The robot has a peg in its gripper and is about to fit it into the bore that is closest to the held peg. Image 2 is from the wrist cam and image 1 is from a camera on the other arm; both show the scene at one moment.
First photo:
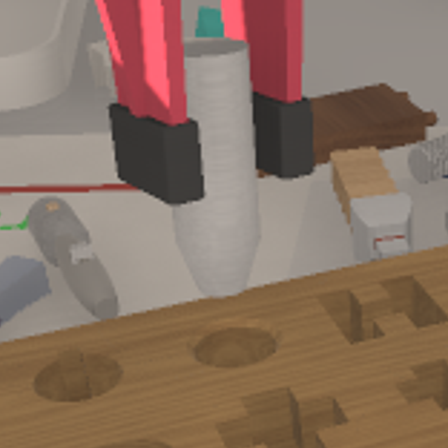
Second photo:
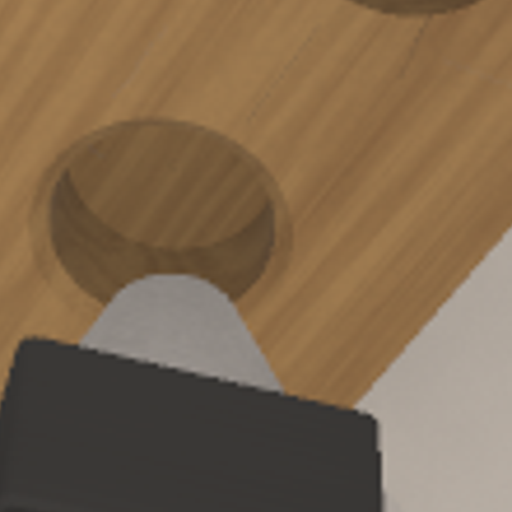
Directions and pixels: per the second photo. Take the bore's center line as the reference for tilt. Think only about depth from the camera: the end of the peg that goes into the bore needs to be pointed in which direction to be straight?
Away from the camera
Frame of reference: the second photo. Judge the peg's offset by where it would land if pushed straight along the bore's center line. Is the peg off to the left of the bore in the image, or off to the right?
It's off to the right.
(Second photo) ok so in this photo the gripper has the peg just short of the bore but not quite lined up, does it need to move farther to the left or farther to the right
farther to the left
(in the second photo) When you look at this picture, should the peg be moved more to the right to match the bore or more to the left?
left
